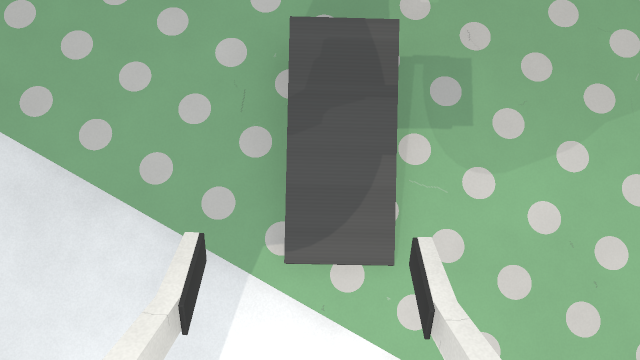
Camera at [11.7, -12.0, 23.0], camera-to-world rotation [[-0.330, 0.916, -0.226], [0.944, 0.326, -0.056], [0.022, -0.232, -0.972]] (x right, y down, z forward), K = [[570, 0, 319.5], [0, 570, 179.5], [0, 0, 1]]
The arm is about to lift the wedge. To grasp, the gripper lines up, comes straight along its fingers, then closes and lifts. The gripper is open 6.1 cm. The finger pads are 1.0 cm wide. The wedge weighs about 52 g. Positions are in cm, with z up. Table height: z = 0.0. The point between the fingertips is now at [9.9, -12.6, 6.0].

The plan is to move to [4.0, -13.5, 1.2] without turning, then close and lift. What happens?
It's held firmly, and lifts cleanly.

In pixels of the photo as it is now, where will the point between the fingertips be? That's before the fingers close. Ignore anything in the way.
[336, 117]

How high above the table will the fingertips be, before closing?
1.2 cm

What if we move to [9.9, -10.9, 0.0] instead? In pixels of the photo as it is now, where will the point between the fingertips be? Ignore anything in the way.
[346, 279]

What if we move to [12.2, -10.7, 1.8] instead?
[334, 340]

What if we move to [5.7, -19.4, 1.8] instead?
[179, 101]

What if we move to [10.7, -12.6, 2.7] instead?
[300, 280]
